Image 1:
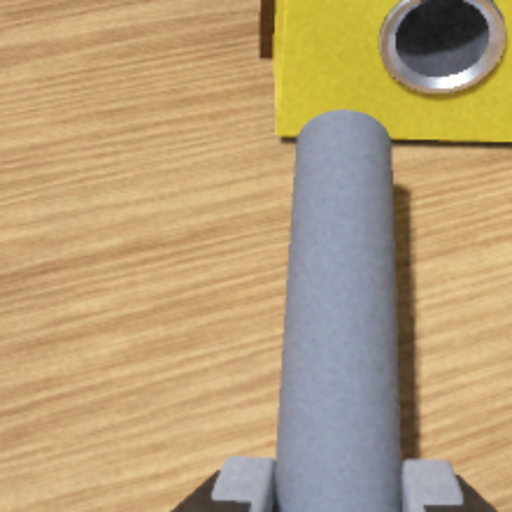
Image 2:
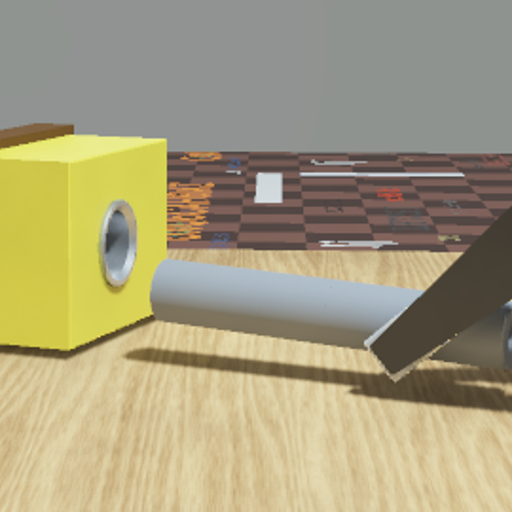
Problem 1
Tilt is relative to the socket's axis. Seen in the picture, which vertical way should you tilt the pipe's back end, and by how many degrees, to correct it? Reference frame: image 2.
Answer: Up, 3°
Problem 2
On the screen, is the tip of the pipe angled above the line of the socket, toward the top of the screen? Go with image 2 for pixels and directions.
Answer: Yes
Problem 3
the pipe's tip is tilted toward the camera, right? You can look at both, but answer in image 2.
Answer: no
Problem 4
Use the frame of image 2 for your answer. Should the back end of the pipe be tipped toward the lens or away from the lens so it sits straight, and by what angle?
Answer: Away from the lens, 4°
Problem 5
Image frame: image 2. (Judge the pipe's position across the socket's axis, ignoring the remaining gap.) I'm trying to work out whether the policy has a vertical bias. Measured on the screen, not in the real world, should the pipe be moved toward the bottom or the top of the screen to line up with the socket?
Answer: Top
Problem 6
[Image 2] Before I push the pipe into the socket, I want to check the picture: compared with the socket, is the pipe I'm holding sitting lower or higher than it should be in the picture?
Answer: lower
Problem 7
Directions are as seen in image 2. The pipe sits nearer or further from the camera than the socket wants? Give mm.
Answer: Nearer, 16 mm.
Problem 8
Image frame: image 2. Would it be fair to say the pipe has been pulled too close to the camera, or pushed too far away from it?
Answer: pulled
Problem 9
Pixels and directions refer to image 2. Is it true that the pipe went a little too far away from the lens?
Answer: No
